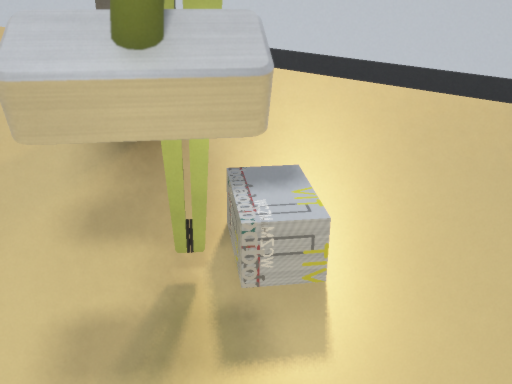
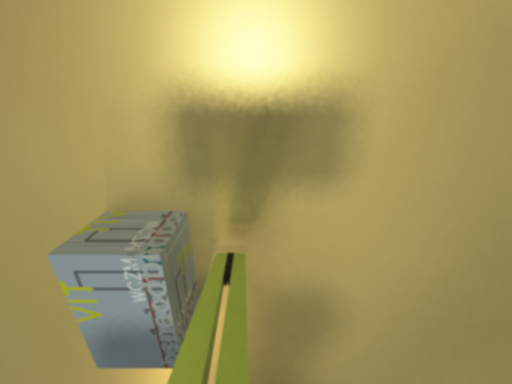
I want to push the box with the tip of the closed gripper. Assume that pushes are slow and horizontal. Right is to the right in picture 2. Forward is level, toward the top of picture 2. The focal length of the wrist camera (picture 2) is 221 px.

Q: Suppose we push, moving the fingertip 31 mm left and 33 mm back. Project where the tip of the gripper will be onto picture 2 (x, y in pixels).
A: (177, 305)

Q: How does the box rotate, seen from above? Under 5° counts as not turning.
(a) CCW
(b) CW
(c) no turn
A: b

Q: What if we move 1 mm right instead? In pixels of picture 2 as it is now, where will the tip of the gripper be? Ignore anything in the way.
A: (233, 257)

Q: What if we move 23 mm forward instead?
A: (228, 216)

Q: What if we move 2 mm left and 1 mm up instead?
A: (227, 257)
